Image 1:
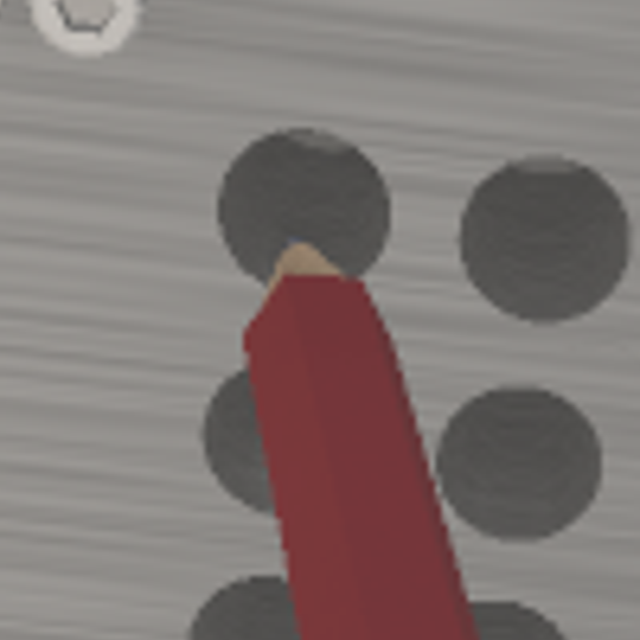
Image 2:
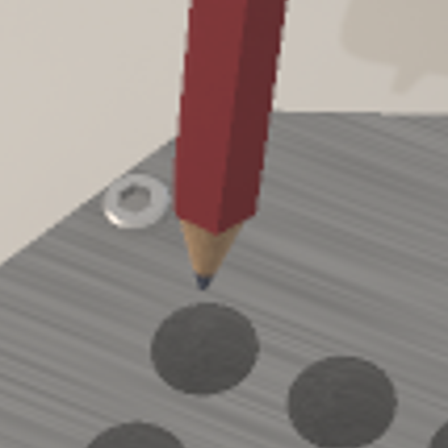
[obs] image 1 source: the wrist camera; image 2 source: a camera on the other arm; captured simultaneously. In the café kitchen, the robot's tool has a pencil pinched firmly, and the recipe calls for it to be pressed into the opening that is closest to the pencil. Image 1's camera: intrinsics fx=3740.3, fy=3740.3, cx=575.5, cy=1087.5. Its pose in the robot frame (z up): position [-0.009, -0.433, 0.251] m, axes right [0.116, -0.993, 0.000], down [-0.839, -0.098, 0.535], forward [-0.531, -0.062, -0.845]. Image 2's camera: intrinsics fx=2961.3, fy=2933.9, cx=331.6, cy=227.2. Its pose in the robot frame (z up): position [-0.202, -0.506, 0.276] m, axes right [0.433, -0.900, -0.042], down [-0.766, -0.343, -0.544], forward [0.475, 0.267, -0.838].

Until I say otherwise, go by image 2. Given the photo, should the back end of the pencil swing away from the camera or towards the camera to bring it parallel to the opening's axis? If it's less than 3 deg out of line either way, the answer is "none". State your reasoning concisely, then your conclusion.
If it were straight, the pencil would be seen about 32° from end-on
It's seen about 30° from end-on
Its back end leans 32 - 30 = 2° towards the camera, so its leading end points away from the camera
So: none
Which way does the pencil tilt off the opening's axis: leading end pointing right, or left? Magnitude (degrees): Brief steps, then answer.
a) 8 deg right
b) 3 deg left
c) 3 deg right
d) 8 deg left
Leading end at (203,287)
30 mm back along its center line: (225,107)
If it were straight, that would be at (174,97)
The difference has a component of 48.5 px right
At about 12.11 px/mm, that's 48.5 / 12.11 = 4.0 mm
Its back end leans asin(4.0 / 30) = 8° that way, so its leading end points left
So: d
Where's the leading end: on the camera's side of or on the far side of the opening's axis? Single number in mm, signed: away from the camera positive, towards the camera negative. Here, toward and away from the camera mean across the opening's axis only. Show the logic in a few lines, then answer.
Image 2: leading end at (203,287), opening at (204,348)
Image 1: leading end at (294,242), opening at (304,213)
Let g be the gap along the axis, d the offset away from image 2's camera, and s the offset to the right in image 2
s ≈ 0.7 mm
In image 2 it looks 5.6 mm out along the axis: 0.51 g + 0.86 d = 5.6
In image 1 it looks 1.7 mm out along the axis: 0.34 g - 0.72 d - 0.6 s = 1.7
Solving: g = 8.9 mm, d = 1.2 mm
So: 1.2
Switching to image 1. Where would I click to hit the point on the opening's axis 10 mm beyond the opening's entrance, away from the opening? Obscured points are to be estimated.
(293,273)
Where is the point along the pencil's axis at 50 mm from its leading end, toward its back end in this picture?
(380,599)
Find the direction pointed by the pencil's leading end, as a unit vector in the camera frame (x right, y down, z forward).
[-0.14, -0.51, 0.85]
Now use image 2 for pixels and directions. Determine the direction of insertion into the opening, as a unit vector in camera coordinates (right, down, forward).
[0.04, 0.54, 0.84]
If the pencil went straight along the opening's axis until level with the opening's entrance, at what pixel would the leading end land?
(210,336)
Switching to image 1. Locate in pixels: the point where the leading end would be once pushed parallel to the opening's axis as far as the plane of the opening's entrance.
(304,189)
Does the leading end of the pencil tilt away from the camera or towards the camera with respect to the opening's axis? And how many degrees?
away, 3 deg
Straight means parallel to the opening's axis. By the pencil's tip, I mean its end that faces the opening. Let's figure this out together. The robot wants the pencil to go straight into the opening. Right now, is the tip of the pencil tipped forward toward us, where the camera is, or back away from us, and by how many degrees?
Back away from us, 3 degrees.
